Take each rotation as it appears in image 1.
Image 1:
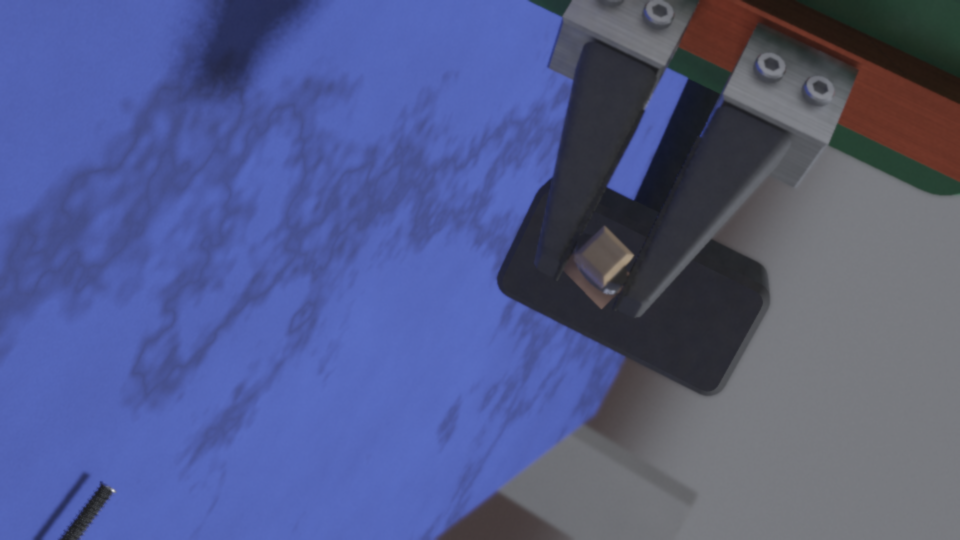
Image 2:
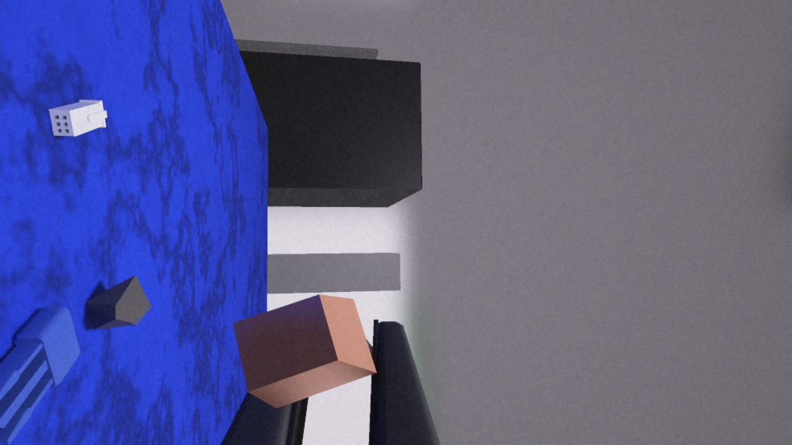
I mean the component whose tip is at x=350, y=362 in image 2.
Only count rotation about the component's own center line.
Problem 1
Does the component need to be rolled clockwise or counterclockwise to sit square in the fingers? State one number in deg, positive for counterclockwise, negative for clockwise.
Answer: 18.8
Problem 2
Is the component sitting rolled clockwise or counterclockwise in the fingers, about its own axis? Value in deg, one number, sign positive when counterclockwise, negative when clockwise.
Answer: -18.8
